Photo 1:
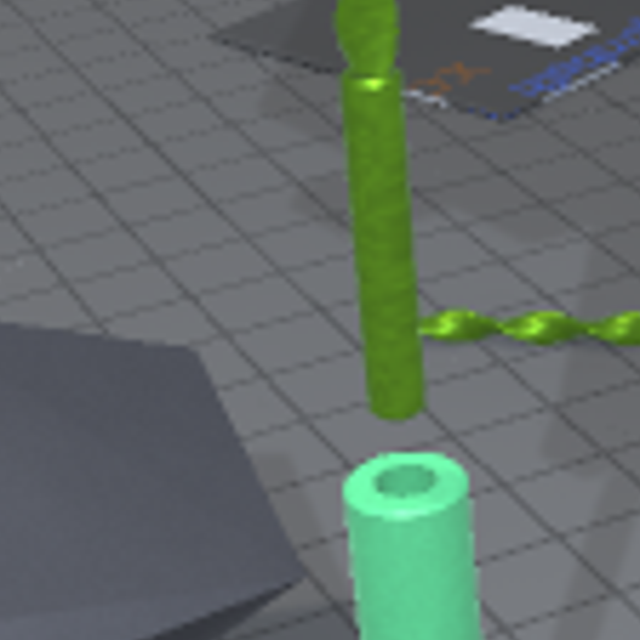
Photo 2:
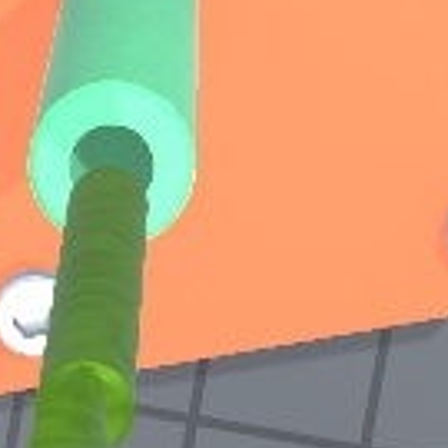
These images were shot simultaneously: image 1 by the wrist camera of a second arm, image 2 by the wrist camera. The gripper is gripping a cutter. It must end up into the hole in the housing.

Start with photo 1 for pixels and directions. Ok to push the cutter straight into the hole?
Yes. It's lined up and straight, so push it straight in.
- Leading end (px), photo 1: (397, 409)
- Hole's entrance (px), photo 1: (405, 480)
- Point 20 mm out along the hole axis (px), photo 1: (384, 242)
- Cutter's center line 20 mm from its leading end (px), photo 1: (377, 164)
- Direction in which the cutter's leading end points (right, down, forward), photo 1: [-0.01, 0.88, 0.47]
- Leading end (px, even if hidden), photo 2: (108, 204)
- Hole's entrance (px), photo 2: (111, 166)
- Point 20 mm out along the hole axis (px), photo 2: (96, 299)
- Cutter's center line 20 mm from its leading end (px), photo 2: (91, 349)
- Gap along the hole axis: 6.2 mm
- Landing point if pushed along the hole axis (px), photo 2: (112, 167)
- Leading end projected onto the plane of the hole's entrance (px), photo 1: (404, 480)
